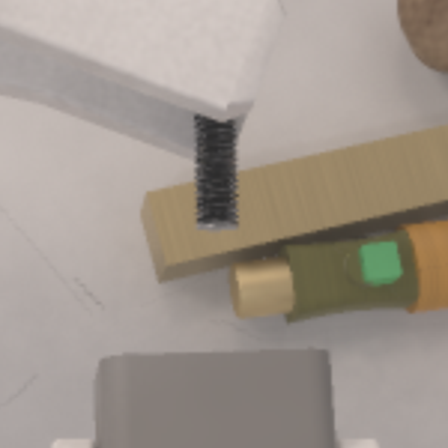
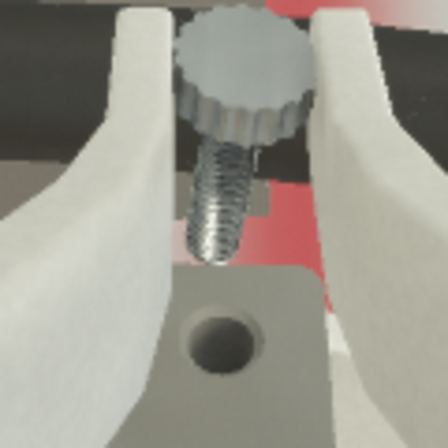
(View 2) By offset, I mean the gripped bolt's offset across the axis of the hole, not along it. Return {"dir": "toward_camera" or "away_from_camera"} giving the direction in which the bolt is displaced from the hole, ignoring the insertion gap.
{"dir": "toward_camera"}

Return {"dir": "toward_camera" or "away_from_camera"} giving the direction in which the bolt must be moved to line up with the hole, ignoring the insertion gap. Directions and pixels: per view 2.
{"dir": "away_from_camera"}

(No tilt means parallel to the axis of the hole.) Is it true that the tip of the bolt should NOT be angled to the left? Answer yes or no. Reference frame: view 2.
yes

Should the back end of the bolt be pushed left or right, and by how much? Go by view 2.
Left, 7°

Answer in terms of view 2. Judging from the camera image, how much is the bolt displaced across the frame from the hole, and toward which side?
0.8 mm toward the left
